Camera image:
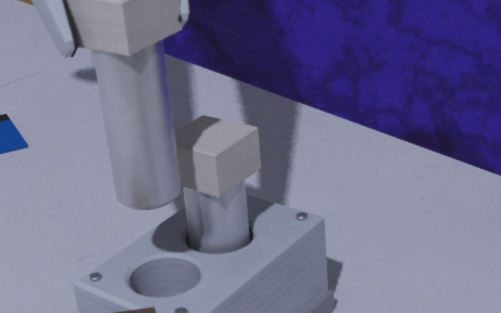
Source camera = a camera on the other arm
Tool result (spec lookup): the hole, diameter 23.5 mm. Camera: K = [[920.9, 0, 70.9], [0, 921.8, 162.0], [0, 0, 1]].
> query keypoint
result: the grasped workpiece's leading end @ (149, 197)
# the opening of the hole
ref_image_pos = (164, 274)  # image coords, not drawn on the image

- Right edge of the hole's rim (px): (200, 269)
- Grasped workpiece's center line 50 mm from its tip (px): (127, 45)
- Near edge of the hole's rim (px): (167, 294)
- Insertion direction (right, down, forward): [0.16, 0.89, 0.43]
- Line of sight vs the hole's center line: 57°
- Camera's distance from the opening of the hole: 30.3 cm
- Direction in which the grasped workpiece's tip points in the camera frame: [0.16, 0.89, 0.43]
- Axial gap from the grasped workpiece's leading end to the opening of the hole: 28.9 mm
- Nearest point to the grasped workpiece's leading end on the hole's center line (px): (153, 196)
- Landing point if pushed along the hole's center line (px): (160, 274)

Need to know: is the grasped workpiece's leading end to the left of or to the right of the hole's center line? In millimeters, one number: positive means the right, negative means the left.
-1.3

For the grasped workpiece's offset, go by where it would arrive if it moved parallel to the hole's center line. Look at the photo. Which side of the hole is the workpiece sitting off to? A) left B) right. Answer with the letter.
A

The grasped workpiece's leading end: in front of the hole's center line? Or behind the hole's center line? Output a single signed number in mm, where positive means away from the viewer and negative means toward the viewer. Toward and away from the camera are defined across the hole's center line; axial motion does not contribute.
0.2
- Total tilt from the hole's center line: 0°
